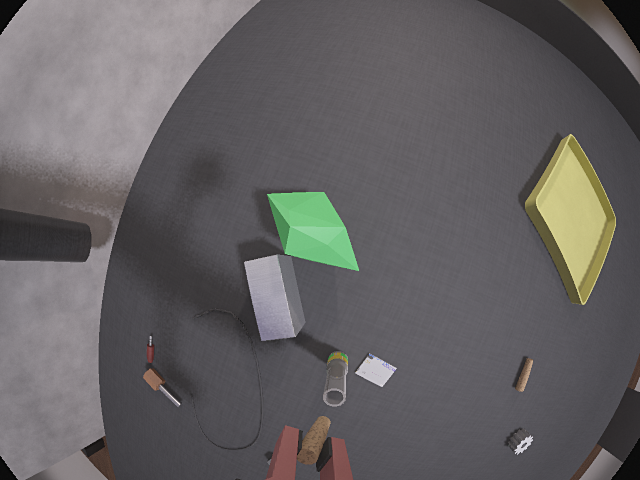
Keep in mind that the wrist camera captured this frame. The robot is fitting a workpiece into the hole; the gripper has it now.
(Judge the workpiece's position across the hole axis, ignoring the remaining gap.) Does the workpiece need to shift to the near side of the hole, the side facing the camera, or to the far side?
near

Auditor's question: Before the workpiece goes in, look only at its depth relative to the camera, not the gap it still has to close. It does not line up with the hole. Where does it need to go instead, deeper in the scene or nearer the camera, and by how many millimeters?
Nearer the camera, 14.2 mm

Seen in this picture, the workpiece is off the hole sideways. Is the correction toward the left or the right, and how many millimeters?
Toward the right, 4.8 mm

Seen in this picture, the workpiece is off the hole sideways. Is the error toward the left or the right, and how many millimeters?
Toward the left, 4.8 mm

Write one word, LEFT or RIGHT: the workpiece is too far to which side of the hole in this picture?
LEFT

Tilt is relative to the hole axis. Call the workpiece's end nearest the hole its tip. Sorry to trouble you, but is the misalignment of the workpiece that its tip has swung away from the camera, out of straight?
Yes

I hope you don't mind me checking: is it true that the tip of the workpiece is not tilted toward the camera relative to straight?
Yes

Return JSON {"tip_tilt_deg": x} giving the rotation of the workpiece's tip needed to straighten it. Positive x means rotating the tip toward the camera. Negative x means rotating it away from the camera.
{"tip_tilt_deg": 4}

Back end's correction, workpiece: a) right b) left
a

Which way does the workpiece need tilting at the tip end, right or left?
Left

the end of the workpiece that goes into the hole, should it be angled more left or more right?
left
